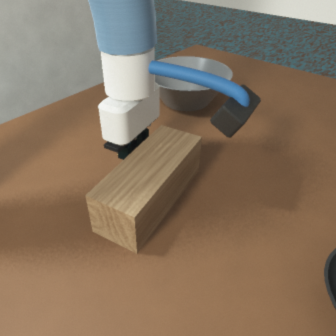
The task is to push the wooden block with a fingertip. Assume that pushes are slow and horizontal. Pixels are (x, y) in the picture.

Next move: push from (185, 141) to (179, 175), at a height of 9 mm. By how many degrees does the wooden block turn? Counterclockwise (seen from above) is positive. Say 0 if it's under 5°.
-9
